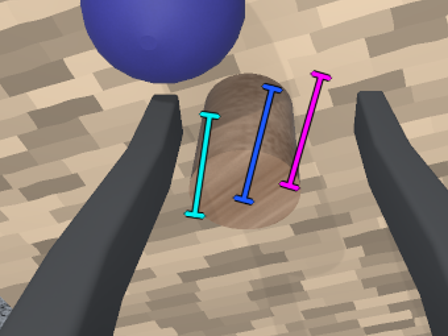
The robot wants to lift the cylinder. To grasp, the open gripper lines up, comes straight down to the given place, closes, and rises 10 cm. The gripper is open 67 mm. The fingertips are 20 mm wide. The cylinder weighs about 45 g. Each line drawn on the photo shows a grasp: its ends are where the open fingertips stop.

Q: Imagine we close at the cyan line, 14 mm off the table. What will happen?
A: A finger hits the cylinder on the way in.
